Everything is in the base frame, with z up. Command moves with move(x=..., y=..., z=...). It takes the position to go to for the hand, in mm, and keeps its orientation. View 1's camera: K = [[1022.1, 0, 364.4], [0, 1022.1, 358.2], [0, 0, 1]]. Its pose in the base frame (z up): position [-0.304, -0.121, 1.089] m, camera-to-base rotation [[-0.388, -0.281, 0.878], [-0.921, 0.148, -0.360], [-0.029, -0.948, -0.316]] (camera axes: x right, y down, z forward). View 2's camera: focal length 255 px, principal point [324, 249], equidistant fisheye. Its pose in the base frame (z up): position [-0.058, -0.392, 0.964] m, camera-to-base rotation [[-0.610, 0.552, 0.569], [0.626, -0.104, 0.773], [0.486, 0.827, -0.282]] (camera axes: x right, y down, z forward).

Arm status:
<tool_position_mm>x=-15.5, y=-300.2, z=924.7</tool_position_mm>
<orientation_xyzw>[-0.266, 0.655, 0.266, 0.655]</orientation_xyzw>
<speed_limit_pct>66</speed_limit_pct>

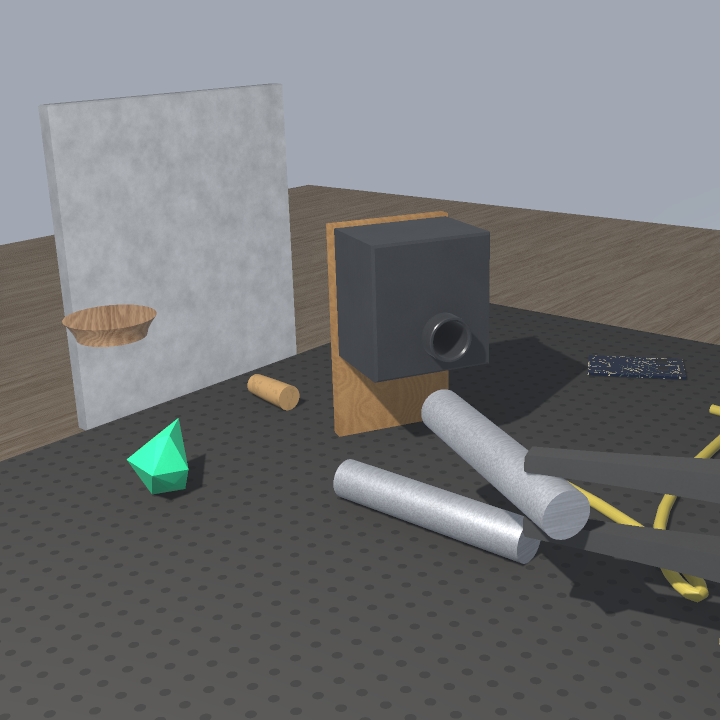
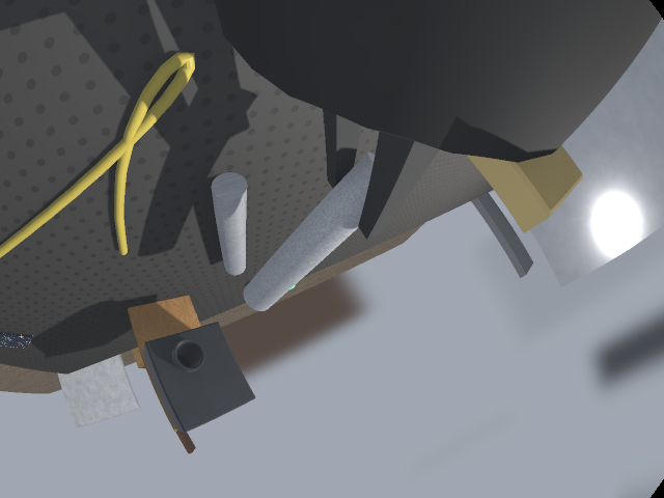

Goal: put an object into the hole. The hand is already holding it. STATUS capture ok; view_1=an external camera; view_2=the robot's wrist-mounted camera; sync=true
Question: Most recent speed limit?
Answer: 66%
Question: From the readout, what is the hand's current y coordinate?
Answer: -300.2
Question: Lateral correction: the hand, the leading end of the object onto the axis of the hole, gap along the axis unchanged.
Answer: move(x=-15.5, y=-336.0, z=934.3)
